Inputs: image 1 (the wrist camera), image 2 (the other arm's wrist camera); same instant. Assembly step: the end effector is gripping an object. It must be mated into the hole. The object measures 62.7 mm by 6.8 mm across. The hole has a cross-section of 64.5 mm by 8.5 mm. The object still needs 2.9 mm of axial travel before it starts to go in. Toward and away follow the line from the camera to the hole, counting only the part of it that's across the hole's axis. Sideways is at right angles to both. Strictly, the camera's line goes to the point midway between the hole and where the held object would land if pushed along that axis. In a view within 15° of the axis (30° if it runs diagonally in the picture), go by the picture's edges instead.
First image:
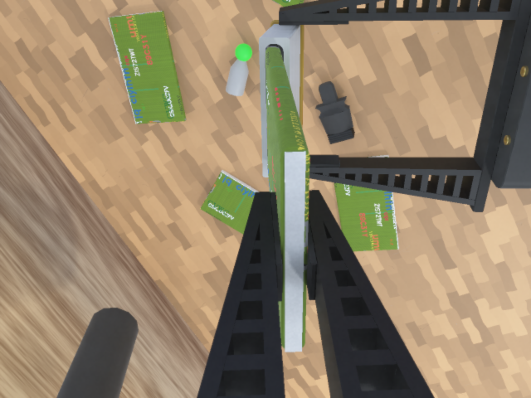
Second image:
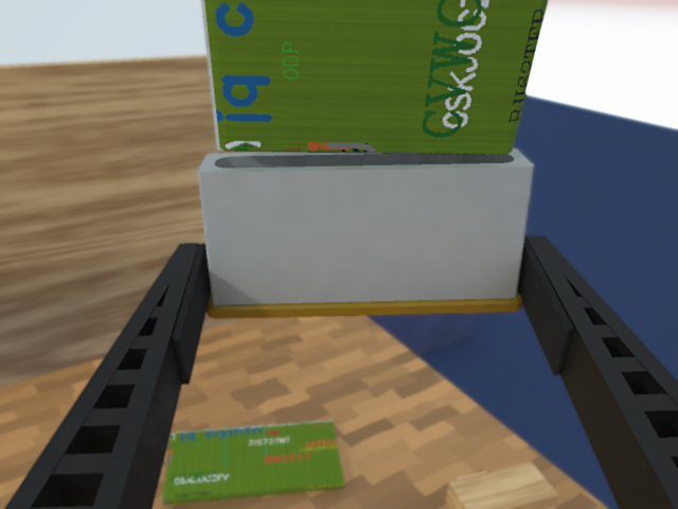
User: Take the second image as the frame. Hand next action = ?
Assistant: Swing the object's back end 3° left and 14° farther from the camera, pivoting on its leading end. Then guide it straight in.
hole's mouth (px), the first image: [275, 113]
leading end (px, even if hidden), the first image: [273, 114]
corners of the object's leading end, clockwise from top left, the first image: [266, 47], [279, 47], [280, 173], [268, 173]
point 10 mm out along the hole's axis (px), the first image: [270, 120]
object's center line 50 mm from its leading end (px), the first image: [279, 156]
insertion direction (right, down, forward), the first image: [0.21, -0.50, 0.84]
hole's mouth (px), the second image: [364, 159]
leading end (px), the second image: [366, 146]
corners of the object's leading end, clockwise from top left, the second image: [223, 137], [504, 142], [510, 155], [220, 151]
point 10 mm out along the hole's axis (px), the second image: [364, 113]
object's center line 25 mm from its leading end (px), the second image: [374, 29]
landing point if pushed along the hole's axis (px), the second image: [366, 159]
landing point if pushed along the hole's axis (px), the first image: [275, 112]
